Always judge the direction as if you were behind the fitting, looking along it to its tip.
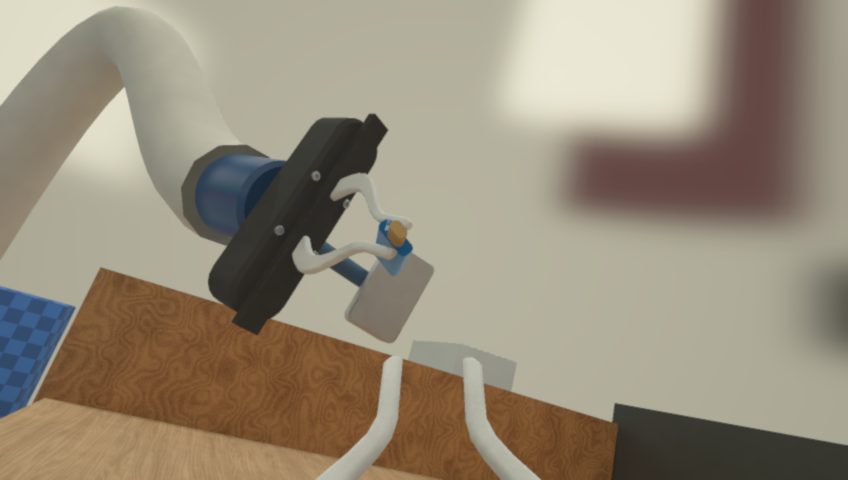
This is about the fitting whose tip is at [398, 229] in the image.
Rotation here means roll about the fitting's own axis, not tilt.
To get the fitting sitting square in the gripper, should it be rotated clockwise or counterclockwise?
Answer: clockwise
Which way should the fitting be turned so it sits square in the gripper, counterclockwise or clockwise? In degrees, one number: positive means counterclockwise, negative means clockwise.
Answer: -22
